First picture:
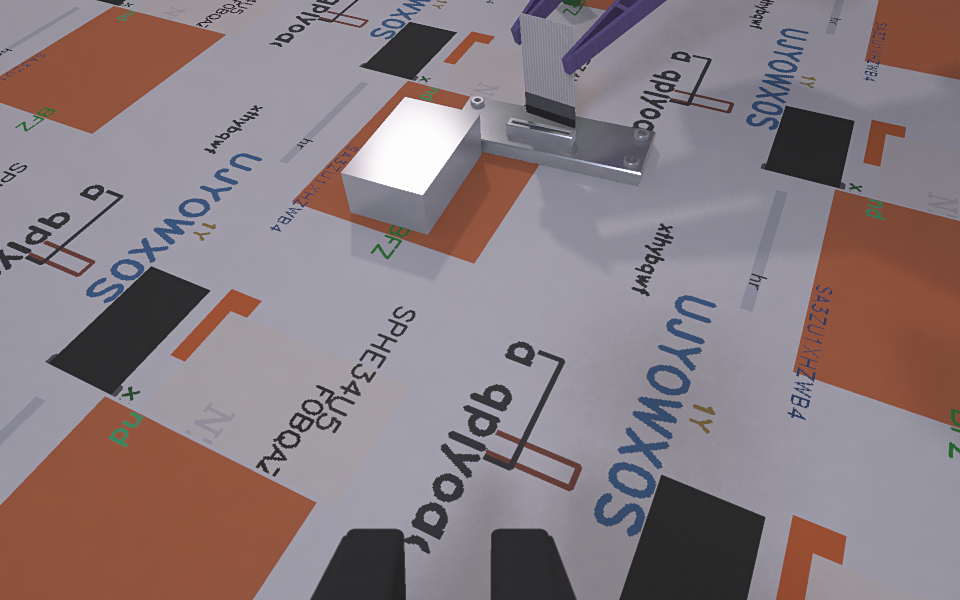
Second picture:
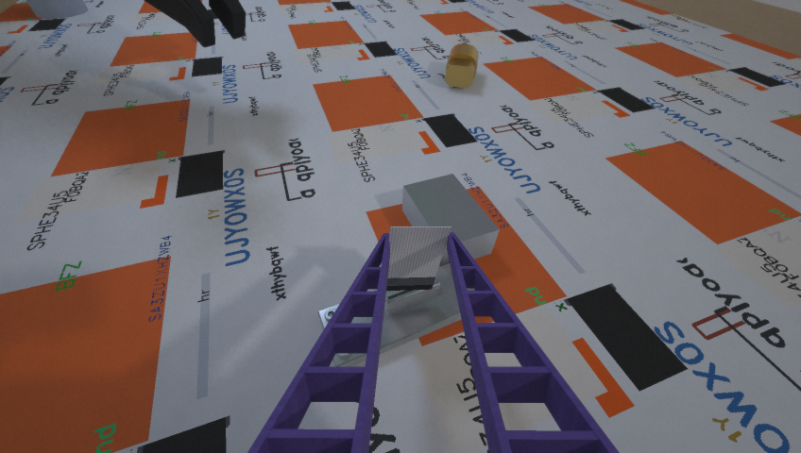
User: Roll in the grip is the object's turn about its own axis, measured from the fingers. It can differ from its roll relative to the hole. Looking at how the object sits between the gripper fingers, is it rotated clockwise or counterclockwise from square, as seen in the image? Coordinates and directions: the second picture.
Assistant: Counterclockwise

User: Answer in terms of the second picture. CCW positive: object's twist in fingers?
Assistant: +8°

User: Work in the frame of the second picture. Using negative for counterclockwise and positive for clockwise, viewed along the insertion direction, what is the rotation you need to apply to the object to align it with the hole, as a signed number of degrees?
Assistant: -18°

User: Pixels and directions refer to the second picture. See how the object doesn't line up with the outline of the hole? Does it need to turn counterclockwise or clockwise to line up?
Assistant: counterclockwise

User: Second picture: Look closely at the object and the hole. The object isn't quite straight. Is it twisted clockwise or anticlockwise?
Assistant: clockwise

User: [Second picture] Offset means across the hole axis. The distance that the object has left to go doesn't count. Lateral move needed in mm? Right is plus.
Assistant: 2 mm

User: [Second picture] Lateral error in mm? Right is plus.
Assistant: -2 mm

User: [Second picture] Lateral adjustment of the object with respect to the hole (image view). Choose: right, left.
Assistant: Right

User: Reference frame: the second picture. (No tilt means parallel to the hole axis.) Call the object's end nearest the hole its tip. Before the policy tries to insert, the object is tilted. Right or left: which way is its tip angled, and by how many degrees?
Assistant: Left, 5 degrees

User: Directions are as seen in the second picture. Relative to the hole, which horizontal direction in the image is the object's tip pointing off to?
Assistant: Left

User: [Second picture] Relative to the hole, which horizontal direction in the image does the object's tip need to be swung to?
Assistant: Right

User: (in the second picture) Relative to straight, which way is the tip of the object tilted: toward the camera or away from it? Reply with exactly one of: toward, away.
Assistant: toward

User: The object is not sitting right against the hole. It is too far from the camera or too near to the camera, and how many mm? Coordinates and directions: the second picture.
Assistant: Too near to the camera, by 3 mm.
